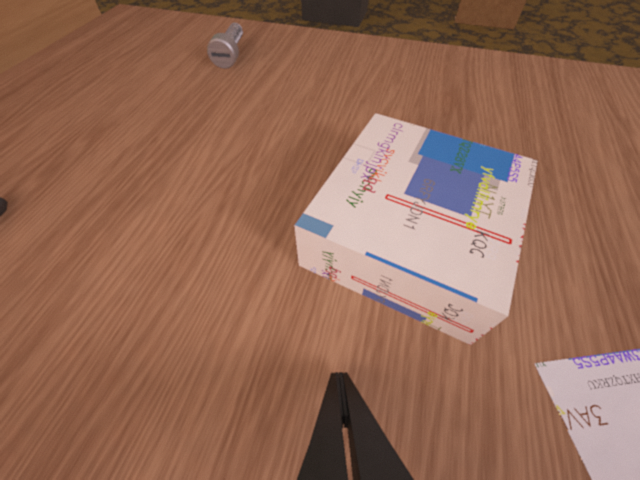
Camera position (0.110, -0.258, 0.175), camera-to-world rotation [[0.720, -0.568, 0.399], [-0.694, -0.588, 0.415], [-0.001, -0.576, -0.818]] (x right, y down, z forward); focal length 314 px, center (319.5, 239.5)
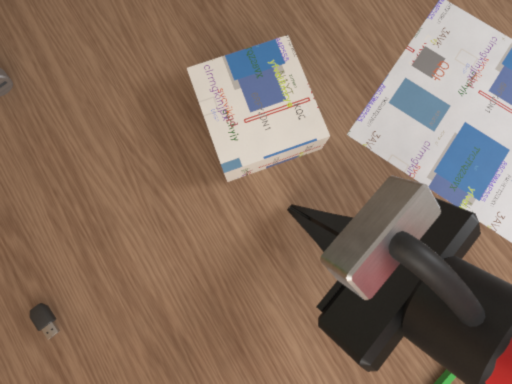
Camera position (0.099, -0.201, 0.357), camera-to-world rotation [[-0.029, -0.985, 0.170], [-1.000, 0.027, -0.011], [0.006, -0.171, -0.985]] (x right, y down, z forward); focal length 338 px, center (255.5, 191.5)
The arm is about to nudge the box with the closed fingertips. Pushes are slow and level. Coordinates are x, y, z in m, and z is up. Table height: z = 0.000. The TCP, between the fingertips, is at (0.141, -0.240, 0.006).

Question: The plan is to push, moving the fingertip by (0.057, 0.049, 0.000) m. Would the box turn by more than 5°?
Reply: Yes
